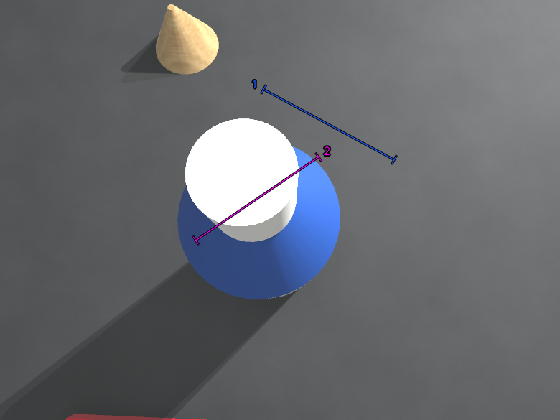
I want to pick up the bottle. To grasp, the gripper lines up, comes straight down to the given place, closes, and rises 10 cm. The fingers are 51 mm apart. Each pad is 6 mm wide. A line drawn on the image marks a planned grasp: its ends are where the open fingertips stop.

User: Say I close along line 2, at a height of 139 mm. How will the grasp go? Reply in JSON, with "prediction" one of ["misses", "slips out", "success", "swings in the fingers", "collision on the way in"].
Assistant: {"prediction": "success"}
